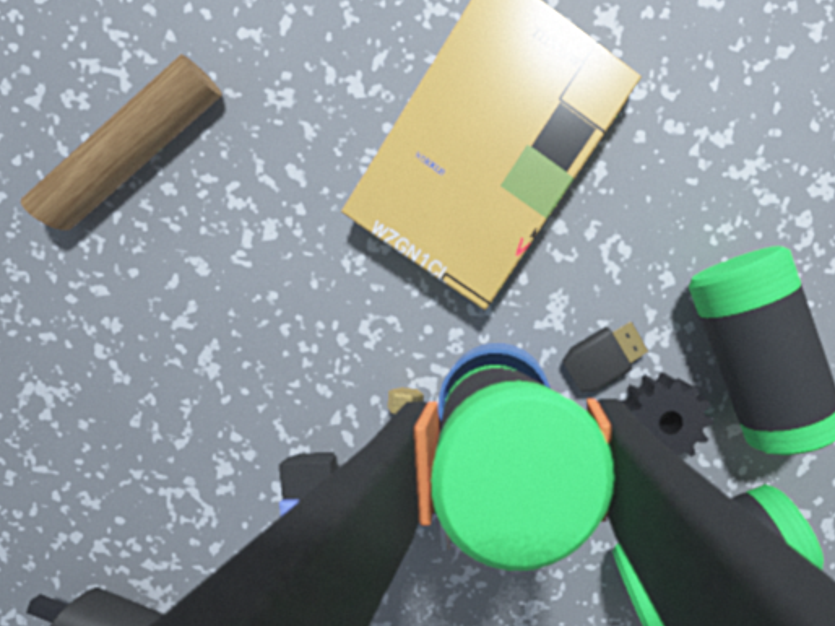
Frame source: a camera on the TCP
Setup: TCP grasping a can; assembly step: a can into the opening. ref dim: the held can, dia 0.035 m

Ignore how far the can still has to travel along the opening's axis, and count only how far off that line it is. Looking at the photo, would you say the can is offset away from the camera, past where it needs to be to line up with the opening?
No
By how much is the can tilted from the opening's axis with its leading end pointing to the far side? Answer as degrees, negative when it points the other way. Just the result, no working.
8
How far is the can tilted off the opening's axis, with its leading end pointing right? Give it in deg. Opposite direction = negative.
-6
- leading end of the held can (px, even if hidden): [494, 416]
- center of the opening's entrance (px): [495, 405]
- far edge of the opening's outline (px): [489, 456]
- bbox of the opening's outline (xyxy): [442, 352, 549, 456]
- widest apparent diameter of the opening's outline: 107 px
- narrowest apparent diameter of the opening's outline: 104 px
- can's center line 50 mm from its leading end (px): [512, 454]
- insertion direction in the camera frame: [-0.01, -0.13, 0.99]
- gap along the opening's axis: 18 mm
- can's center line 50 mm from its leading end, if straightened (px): [486, 480]
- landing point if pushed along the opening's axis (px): [495, 402]
